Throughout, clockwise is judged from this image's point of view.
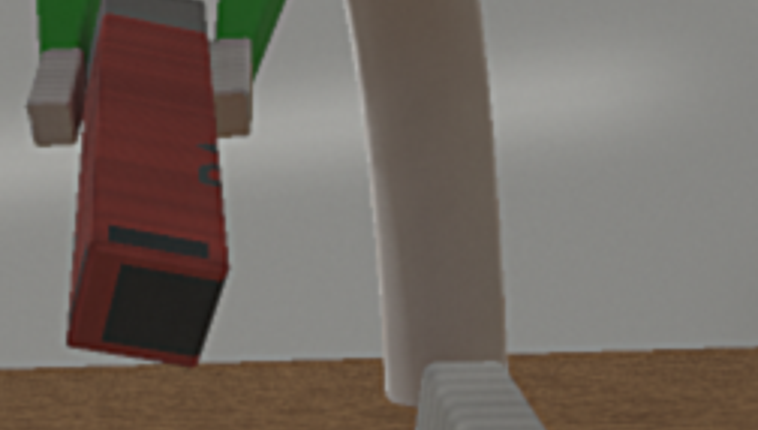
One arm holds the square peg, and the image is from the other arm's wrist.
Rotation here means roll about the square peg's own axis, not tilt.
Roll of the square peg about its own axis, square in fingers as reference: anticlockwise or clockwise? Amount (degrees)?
19 degrees clockwise

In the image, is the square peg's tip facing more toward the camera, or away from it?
toward
